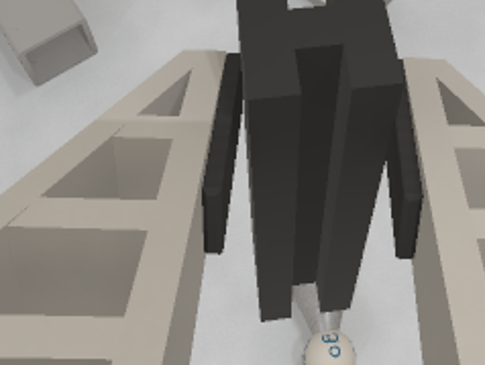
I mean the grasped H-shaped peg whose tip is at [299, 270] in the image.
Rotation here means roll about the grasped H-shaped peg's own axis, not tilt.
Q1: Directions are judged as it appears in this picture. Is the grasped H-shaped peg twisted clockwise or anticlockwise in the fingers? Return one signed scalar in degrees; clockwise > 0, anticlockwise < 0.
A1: -9.3
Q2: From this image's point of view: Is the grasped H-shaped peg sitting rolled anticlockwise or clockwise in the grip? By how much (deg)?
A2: anticlockwise, 9.3°
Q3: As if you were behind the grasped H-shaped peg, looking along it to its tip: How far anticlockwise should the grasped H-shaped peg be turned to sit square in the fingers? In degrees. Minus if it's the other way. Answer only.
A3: -9.3
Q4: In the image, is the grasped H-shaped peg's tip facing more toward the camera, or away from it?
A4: away
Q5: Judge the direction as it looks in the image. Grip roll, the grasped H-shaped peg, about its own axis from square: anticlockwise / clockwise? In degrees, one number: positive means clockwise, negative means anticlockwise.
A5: -9.3
